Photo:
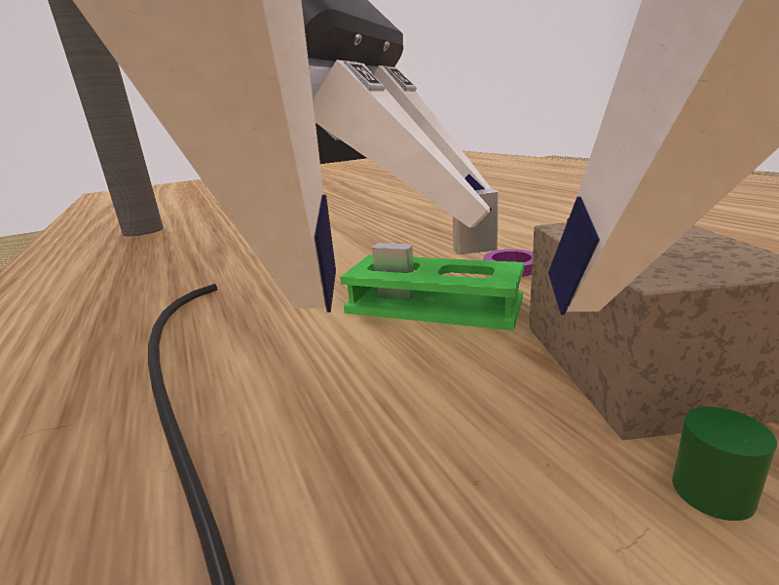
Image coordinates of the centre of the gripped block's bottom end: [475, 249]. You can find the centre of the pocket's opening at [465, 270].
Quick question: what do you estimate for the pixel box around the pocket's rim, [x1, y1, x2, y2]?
[435, 264, 496, 278]
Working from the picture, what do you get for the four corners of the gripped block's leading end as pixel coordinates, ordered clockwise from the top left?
[452, 249], [491, 245], [498, 250], [457, 255]
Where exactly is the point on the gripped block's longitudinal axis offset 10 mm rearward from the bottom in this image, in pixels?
[475, 231]
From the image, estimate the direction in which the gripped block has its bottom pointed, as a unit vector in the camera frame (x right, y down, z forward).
[0.07, 0.92, 0.38]
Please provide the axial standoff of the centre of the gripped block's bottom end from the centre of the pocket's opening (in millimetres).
12.0 mm
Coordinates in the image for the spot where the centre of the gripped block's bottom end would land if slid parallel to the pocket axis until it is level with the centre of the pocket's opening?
[475, 271]
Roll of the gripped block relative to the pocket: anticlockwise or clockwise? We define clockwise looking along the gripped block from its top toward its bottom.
Anticlockwise
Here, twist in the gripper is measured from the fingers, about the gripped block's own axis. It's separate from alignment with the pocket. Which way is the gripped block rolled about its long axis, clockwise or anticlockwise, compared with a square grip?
Anticlockwise
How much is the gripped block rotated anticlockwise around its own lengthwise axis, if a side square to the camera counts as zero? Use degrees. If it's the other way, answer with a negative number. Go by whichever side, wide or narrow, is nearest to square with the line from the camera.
18.6
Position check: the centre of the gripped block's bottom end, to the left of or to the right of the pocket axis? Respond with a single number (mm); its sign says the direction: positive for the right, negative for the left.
4.8
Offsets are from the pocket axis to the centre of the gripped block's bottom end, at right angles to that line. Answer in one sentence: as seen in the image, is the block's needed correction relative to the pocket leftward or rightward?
Its needed correction is leftward.
